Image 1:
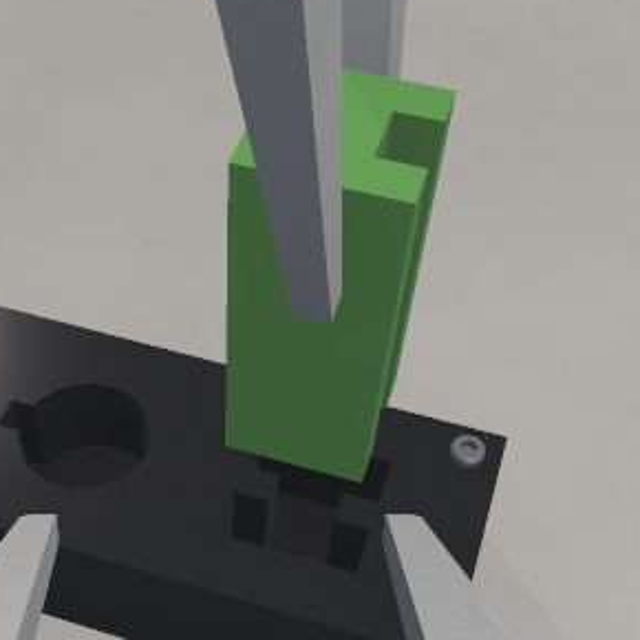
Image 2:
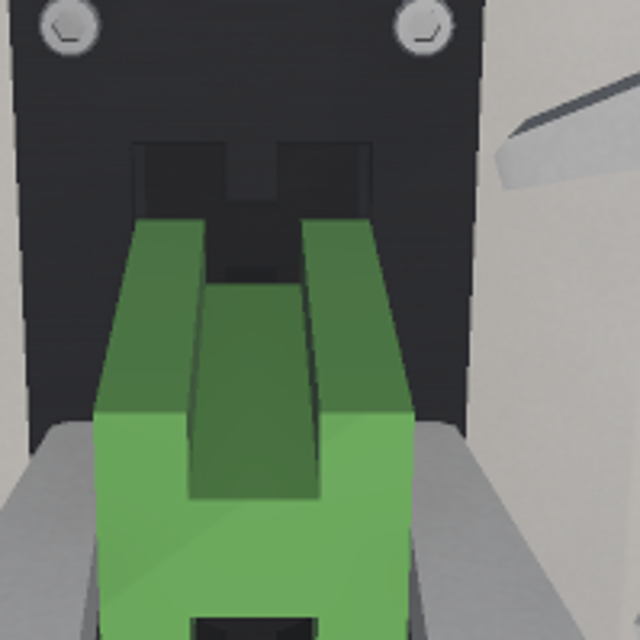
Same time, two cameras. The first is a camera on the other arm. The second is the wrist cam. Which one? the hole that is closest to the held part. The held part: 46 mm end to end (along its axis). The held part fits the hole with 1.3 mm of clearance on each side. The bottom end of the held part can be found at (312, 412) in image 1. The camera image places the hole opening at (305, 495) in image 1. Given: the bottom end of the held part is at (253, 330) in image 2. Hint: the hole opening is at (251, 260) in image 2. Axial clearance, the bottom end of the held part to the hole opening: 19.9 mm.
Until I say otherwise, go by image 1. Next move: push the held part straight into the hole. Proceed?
Yes. It's lined up and straight, so push it straight in.
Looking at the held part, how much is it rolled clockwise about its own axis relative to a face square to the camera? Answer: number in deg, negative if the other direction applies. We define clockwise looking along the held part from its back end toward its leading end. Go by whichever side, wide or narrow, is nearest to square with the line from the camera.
11
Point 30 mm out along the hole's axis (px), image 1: (322, 362)
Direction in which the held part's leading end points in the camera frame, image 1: [0.00, 0.55, 0.83]
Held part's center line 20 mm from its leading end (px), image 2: (253, 413)
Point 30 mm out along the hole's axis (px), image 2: (251, 363)
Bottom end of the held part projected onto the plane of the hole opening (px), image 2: (253, 265)
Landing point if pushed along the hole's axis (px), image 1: (302, 495)
